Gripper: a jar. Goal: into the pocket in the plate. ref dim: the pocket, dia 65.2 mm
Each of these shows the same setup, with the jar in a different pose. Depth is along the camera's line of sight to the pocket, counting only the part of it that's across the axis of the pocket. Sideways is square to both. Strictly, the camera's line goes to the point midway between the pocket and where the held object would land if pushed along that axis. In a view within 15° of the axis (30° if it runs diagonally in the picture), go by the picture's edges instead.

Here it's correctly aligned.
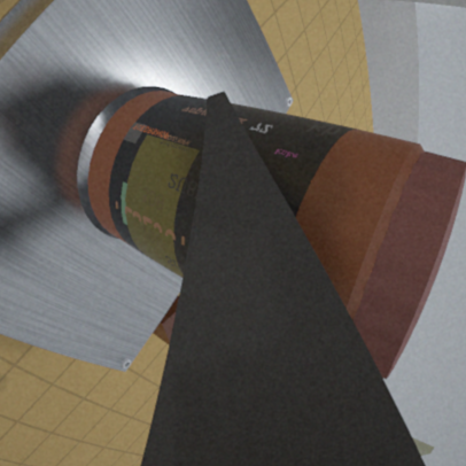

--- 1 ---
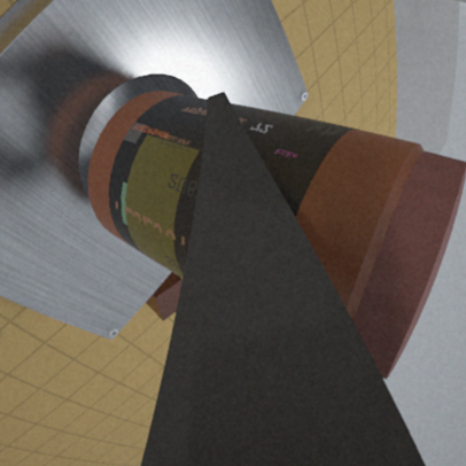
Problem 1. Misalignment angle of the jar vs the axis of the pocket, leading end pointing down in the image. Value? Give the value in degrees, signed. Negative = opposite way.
9
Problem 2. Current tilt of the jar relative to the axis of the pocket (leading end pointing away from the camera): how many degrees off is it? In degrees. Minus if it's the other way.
-1
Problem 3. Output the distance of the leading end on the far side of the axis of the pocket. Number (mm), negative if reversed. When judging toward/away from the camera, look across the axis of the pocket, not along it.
-1.7
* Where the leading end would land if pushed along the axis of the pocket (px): (138, 159)
